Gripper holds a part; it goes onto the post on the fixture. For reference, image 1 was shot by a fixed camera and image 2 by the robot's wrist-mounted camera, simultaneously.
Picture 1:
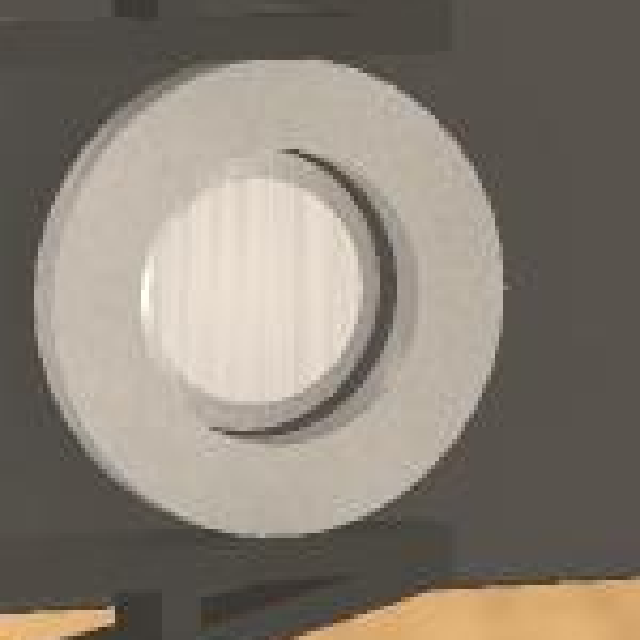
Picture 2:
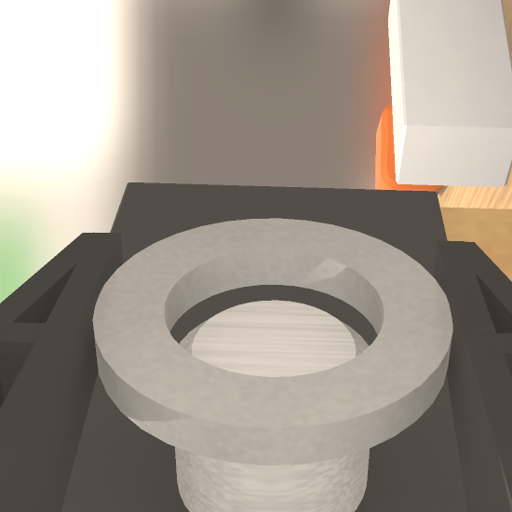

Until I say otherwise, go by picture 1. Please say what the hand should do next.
It's lined up and straight, so slide it straight on.
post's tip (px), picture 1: (256, 291)
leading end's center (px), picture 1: (259, 291)
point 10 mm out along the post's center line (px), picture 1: (308, 305)
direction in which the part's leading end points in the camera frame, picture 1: [-0.34, -0.03, 0.94]
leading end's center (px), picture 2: (274, 344)
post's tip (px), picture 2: (274, 347)
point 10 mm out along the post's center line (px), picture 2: (275, 254)
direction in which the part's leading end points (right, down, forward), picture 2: [-0.04, 0.84, 0.54]
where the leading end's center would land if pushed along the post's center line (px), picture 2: (274, 346)
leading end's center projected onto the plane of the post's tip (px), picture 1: (258, 291)
